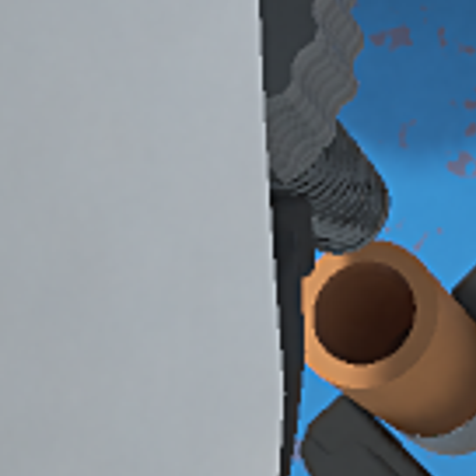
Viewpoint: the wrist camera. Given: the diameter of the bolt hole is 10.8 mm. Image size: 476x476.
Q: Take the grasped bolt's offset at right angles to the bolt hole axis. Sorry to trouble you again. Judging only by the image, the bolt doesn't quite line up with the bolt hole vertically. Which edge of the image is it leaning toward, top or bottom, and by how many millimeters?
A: Top, 8.0 mm

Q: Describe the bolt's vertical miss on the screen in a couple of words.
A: Too far up
